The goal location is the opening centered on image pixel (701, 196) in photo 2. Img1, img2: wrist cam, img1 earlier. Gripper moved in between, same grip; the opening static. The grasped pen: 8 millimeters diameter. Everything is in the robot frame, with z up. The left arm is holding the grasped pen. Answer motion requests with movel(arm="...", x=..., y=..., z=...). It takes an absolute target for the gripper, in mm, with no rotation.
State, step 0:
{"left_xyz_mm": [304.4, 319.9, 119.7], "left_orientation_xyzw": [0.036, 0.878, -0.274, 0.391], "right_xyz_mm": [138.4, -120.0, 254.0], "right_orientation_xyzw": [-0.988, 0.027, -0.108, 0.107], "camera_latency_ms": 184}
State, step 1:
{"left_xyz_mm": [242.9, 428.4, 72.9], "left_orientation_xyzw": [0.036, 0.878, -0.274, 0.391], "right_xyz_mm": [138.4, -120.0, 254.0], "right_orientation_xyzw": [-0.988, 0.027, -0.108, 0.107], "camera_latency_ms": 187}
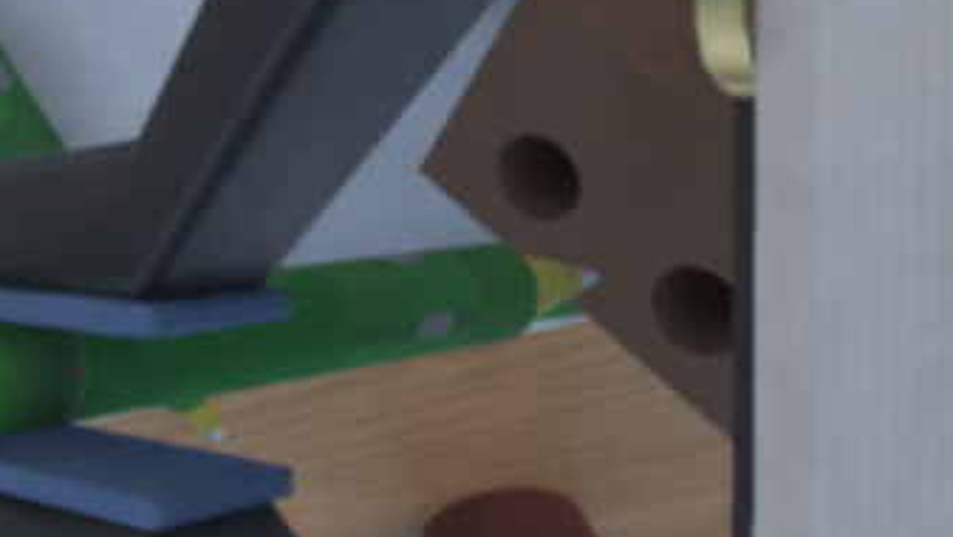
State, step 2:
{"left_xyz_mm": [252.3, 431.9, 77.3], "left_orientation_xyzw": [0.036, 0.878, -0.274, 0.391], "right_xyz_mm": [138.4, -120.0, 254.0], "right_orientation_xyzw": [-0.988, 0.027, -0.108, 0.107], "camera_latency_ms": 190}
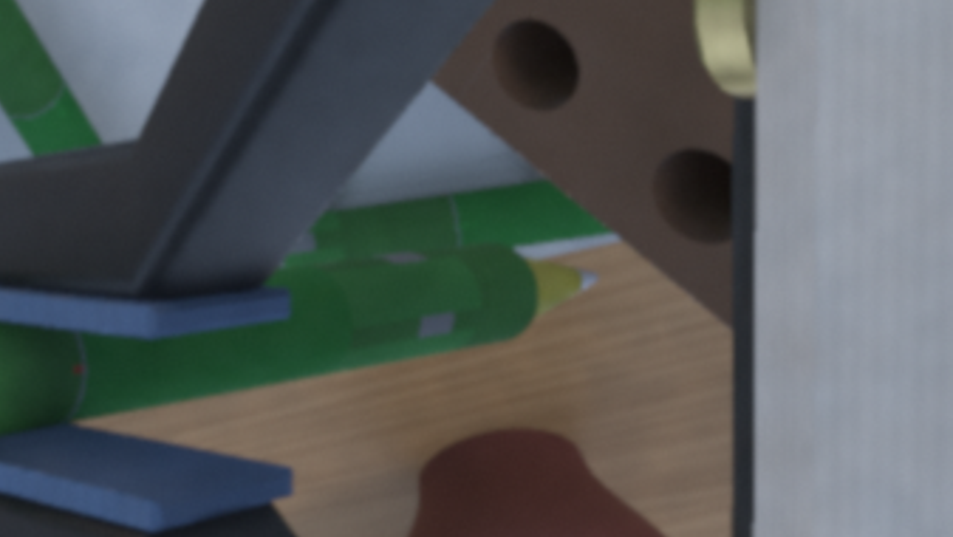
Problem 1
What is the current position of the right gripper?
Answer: [138.4, -120.0, 254.0]
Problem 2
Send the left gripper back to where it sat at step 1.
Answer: movel(arm="left", x=242.9, y=428.4, z=72.9)
